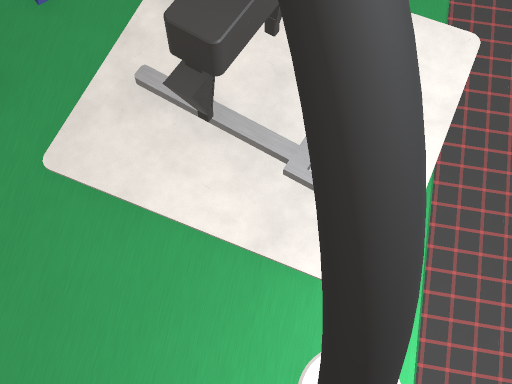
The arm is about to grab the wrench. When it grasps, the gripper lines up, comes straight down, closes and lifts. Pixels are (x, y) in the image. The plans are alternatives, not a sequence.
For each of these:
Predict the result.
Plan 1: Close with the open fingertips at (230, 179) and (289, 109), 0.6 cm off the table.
It's held firmly, and lifts cleanly.
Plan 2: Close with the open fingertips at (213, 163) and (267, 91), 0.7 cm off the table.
It's held firmly, and lifts cleanly.
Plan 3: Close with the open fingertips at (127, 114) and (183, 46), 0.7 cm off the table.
It swings in the fingers, since they grip too far from its center of mass.
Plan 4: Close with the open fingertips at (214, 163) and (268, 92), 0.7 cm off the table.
It's held firmly, and lifts cleanly.
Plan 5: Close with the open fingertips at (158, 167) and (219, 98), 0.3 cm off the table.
It swings in the fingers, since they grip too far from its center of mass.
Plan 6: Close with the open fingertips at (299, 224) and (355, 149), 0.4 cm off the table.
It swings in the fingers, since they grip too far from its center of mass.
